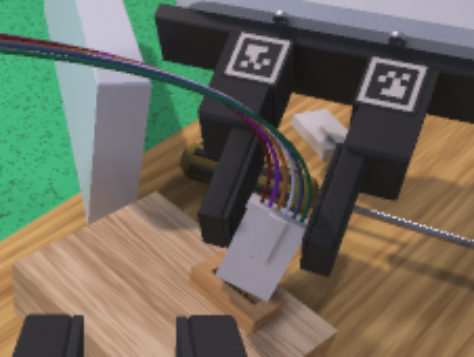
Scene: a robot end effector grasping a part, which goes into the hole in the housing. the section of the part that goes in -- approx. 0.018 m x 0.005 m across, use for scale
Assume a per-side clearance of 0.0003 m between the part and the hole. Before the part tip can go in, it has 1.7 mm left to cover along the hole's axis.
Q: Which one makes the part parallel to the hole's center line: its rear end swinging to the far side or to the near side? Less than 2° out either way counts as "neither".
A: Near side

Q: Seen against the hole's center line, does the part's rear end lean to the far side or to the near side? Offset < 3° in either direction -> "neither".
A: Far side

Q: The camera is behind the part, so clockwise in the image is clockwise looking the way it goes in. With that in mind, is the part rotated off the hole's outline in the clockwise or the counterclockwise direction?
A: It's rotated off in the counterclockwise direction.

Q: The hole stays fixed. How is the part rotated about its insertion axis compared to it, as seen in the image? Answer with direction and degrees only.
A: counterclockwise 25 degrees

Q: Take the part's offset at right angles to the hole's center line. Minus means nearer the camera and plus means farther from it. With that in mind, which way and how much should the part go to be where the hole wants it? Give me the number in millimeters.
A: +1.6 mm
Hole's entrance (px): (238, 284)
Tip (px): (243, 285)
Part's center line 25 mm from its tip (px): (276, 221)
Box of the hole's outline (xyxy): [211, 263, 266, 305]
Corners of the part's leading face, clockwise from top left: (219, 267), (271, 293), (267, 302), (214, 276)
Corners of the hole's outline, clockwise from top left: (211, 271), (223, 263), (266, 297), (254, 305)
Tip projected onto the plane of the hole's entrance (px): (241, 288)
